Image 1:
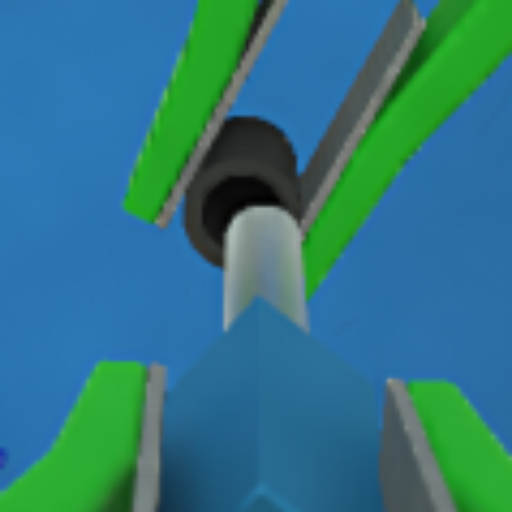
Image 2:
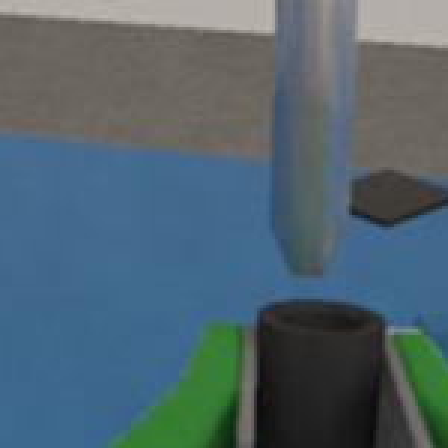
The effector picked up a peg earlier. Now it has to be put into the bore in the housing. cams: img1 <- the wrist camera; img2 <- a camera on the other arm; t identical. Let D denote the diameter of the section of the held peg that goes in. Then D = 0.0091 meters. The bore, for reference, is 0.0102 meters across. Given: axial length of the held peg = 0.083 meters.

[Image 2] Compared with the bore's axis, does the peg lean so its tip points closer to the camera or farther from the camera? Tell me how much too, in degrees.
closer, 3°

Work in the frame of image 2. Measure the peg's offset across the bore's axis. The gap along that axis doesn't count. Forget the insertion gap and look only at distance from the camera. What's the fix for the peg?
Move it away from the camera.

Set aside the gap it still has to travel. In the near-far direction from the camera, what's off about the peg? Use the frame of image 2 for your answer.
It's too near the camera.
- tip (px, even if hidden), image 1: (263, 225)
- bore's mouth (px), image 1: (241, 216)
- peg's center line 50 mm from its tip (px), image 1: (267, 408)
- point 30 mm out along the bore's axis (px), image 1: (239, 295)
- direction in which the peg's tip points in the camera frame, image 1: [0.09, -0.40, 0.91]
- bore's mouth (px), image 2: (321, 316)
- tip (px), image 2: (306, 273)
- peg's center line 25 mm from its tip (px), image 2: (315, 48)
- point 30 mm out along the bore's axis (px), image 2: (341, 52)
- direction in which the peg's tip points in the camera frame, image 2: [-0.01, 0.98, 0.21]
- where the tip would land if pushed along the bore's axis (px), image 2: (303, 318)
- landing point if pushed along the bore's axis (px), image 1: (263, 212)
